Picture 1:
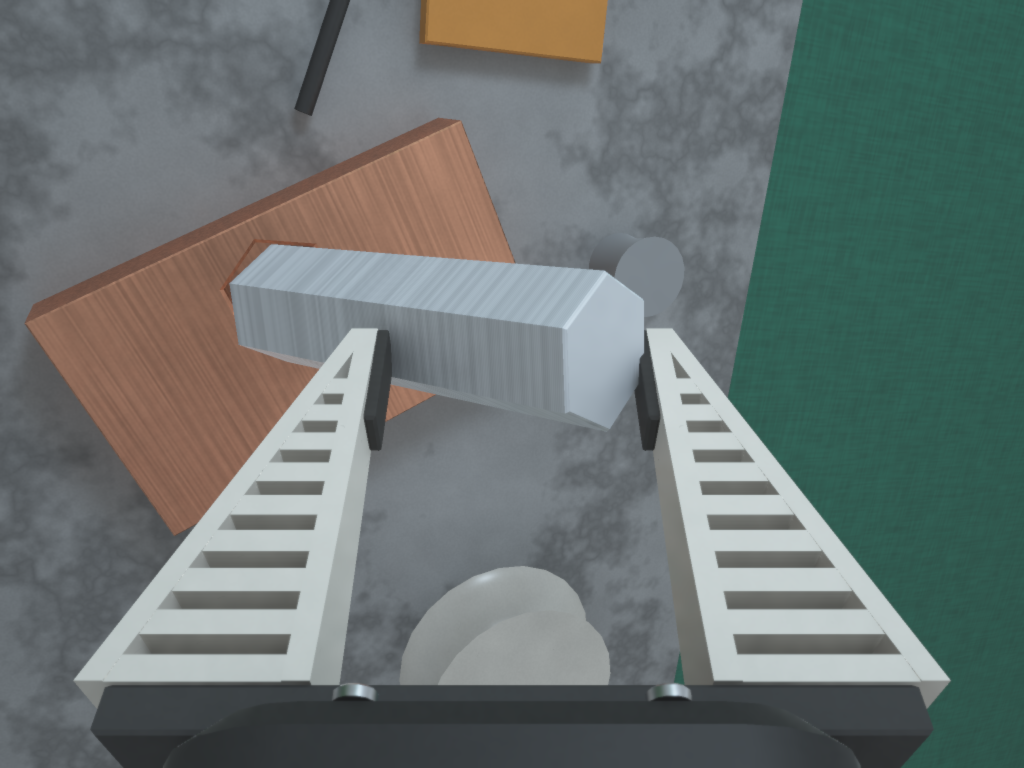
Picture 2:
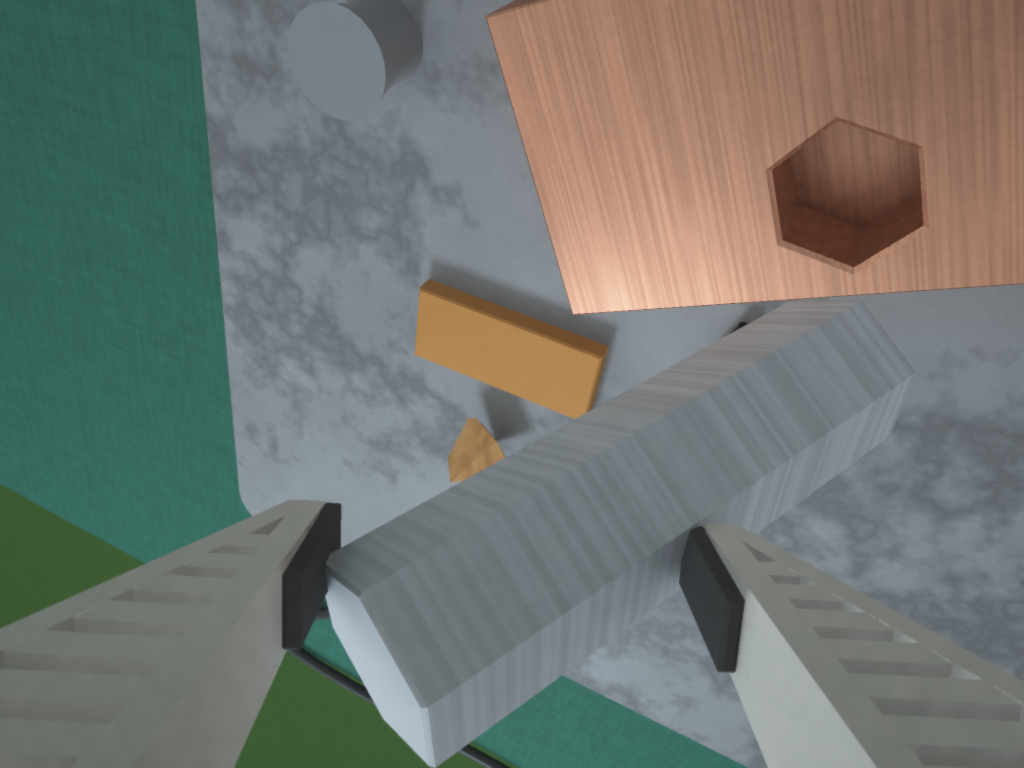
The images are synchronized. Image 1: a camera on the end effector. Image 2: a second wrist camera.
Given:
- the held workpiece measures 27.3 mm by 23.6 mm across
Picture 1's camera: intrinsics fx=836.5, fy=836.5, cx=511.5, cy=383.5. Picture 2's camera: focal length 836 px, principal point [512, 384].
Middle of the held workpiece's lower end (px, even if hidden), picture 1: [277, 304]
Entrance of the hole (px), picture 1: [282, 293]
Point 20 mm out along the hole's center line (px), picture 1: [294, 309]
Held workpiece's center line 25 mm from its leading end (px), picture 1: [349, 314]
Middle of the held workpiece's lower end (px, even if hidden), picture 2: [840, 366]
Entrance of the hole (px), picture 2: [845, 199]
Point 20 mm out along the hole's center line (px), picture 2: [832, 241]
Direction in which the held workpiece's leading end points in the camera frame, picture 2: [0.79, -0.40, 0.46]
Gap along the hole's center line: 46.7 mm
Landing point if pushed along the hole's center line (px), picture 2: [868, 245]
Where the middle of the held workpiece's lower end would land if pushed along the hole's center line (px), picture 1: [253, 265]
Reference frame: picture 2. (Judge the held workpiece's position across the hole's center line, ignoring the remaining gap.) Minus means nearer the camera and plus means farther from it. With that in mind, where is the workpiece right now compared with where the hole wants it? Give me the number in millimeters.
+9.1 mm
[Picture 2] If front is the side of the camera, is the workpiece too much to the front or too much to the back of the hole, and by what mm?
Too much to the back, 9.1 mm.
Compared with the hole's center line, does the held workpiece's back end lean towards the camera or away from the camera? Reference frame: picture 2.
Away
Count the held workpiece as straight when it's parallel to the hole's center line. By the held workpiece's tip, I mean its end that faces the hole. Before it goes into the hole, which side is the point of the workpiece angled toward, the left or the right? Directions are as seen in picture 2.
It's angled toward the right.
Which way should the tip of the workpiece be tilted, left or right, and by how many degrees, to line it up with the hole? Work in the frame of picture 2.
Left, 28 degrees
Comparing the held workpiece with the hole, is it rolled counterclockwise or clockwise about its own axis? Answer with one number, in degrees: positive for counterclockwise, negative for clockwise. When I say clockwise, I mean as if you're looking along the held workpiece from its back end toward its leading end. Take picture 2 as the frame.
-21
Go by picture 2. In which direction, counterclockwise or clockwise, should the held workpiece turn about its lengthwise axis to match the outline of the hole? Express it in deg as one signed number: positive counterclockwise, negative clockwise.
21
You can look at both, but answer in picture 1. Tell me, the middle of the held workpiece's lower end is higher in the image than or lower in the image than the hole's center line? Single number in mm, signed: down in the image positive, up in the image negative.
-8.6
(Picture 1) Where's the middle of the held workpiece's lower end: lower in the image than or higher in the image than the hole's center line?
Higher
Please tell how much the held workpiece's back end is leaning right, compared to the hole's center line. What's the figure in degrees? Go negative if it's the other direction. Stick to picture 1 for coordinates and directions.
28
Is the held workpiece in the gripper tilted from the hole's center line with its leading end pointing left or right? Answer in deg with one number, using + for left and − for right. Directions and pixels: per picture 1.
28
